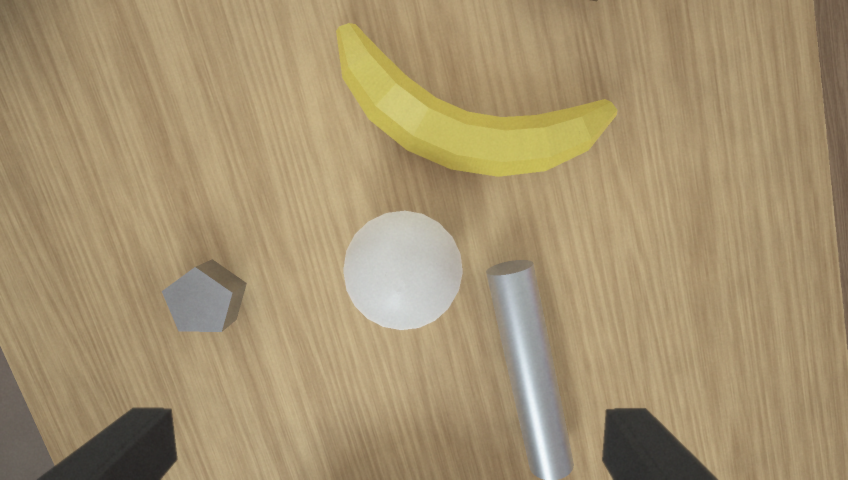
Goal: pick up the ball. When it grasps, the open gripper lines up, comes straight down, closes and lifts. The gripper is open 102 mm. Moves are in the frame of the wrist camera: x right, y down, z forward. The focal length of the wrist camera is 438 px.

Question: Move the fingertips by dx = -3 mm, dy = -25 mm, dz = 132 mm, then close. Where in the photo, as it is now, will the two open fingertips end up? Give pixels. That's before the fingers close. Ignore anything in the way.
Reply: (309, 279) and (498, 279)

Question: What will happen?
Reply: It slips out of the fingers as they lift.

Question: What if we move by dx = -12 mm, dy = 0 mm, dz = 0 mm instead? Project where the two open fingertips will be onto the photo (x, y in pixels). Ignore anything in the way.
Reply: (127, 433) and (554, 434)

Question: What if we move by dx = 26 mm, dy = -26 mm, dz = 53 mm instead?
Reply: (332, 296) and (615, 296)

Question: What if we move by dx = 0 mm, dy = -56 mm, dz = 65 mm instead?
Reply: (270, 214) and (534, 213)

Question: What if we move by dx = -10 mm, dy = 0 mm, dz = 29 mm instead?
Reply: (195, 392) and (531, 392)

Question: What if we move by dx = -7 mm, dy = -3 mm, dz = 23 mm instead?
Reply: (194, 389) and (545, 389)

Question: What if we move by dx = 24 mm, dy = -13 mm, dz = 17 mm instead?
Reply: (297, 357) and (664, 357)

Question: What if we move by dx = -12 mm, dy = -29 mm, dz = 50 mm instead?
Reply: (220, 287) and (510, 287)

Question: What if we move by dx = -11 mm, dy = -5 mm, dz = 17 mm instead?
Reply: (171, 390) and (539, 390)
